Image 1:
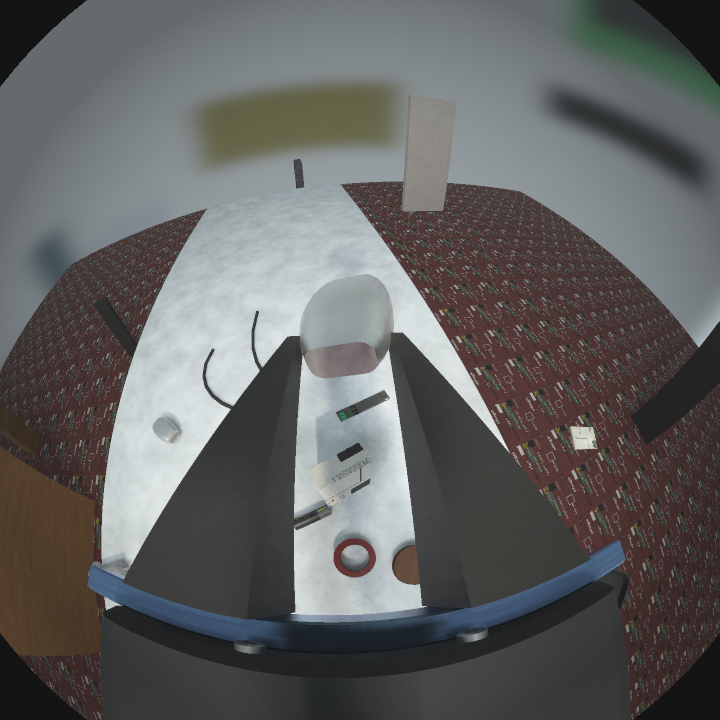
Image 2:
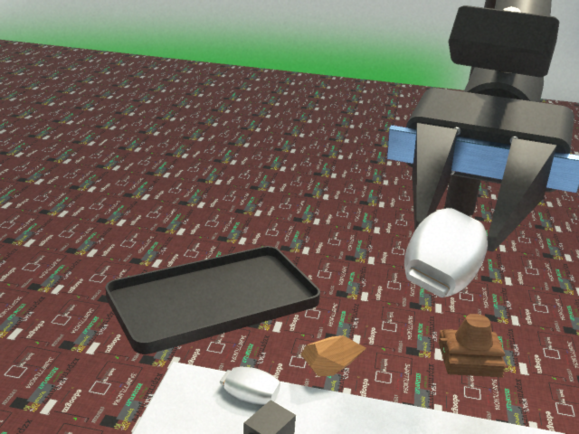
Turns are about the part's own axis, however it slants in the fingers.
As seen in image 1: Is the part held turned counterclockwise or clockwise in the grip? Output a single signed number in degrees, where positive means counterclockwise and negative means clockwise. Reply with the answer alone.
13.9
